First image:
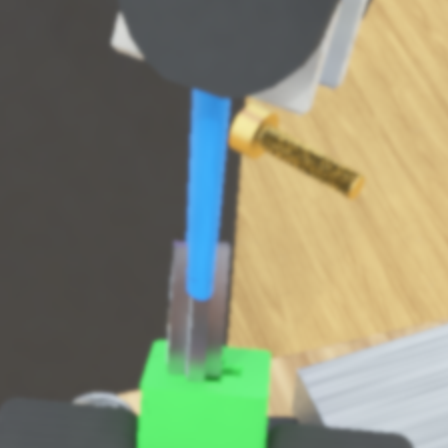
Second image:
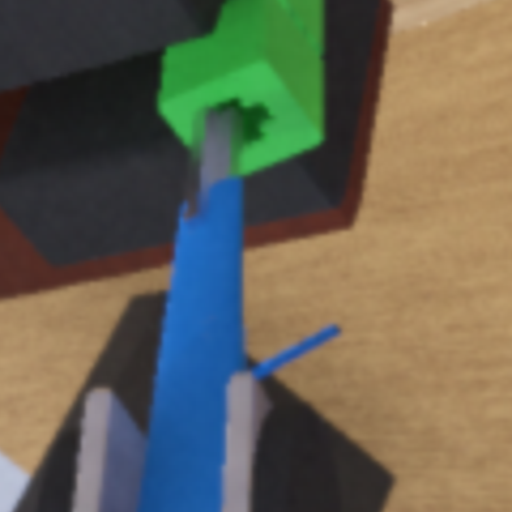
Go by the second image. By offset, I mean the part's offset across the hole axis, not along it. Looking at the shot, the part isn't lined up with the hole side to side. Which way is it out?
Left

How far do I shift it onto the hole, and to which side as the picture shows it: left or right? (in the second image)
2 mm to the right

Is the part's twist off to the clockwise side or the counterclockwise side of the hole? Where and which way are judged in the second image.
counterclockwise
